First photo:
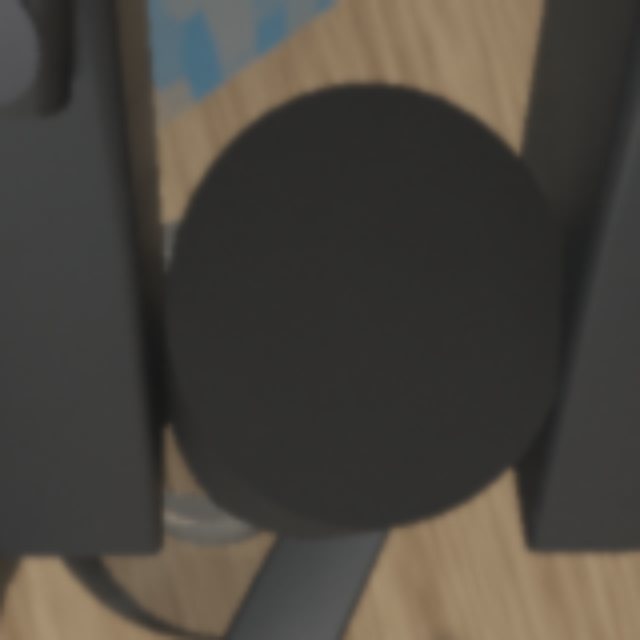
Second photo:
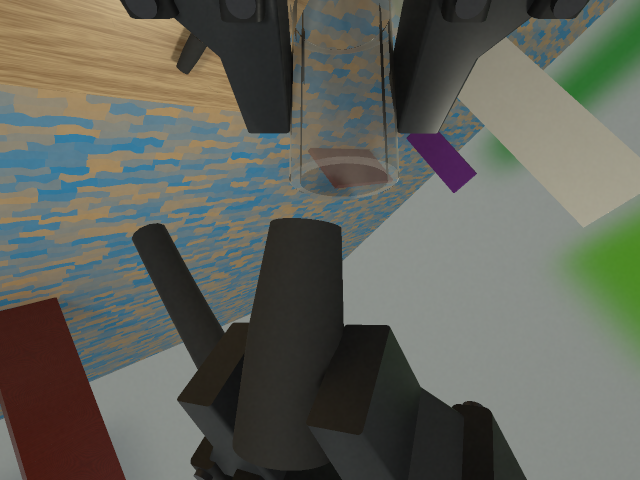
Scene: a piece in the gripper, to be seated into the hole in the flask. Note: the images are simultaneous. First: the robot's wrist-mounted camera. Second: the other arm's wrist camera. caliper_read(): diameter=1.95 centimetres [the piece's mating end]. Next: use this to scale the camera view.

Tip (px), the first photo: x=274, y=428
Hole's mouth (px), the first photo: x=198, y=374
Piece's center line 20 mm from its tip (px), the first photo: x=308, y=388
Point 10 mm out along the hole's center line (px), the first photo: x=193, y=353
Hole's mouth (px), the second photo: x=343, y=182
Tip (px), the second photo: x=306, y=226
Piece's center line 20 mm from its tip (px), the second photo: x=297, y=321
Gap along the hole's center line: 10.8 mm
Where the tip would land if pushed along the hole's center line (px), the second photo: x=306, y=179
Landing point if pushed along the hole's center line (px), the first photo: x=272, y=443
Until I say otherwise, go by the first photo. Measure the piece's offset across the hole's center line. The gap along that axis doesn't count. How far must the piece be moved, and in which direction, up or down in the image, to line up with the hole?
5.7 mm up
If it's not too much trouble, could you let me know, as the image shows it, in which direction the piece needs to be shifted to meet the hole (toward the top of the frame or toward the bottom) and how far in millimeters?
Toward the top of the frame, 5.7 mm
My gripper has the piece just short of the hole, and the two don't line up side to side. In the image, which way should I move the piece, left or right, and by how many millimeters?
Left, 6.5 mm
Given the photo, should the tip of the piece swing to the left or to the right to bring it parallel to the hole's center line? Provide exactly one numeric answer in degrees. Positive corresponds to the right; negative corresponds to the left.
5.5
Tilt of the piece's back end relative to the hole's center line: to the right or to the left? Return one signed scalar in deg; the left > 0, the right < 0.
-5.5
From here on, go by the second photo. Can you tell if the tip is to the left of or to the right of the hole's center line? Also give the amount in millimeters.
8.4 mm left
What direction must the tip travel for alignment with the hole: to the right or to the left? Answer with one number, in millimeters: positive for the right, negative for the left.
8.4
